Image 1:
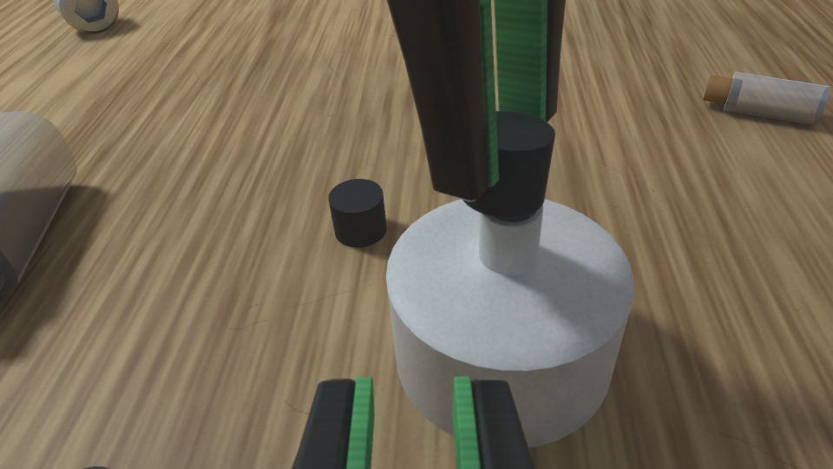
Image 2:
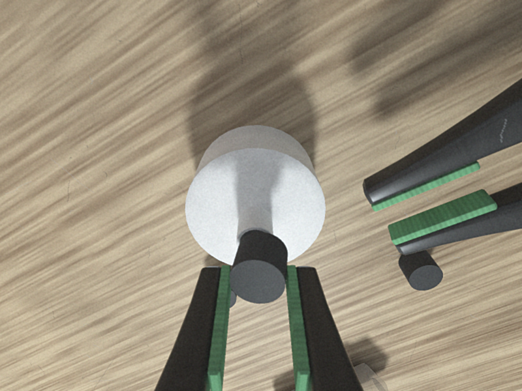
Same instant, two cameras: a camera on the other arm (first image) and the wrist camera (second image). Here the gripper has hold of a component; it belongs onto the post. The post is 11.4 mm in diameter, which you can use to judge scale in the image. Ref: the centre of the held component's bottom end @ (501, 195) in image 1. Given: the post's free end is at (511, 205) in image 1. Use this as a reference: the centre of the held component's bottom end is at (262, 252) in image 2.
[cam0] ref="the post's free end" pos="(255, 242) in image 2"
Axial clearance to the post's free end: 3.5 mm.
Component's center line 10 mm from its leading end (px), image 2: (258, 275)
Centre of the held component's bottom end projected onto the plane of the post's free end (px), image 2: (262, 245)
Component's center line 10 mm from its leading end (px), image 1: (508, 143)
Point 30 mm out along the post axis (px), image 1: (522, 47)
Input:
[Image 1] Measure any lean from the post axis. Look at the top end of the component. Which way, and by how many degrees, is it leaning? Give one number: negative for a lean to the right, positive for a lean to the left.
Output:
-3.2°
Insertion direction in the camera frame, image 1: [0.05, 0.74, 0.67]
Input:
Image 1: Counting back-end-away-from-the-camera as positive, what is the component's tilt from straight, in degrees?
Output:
7.1 degrees
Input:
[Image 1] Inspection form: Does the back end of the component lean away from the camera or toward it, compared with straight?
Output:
The back end leans 7.1° away from the camera.
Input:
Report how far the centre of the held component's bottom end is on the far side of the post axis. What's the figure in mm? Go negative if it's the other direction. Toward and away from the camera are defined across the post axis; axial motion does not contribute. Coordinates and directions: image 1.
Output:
-2
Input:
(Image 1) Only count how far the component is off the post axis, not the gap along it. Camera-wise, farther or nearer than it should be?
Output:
Nearer
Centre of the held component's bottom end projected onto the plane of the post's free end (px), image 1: (500, 210)
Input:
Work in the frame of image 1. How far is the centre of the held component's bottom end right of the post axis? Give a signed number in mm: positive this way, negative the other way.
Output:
-2
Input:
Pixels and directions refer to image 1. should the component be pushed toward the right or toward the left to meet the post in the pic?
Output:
toward the right
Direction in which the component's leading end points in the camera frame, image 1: [-0.02, 0.81, 0.58]
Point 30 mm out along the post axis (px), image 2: (253, 325)
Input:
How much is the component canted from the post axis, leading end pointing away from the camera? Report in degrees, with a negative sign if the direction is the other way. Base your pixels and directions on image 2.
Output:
-0.1
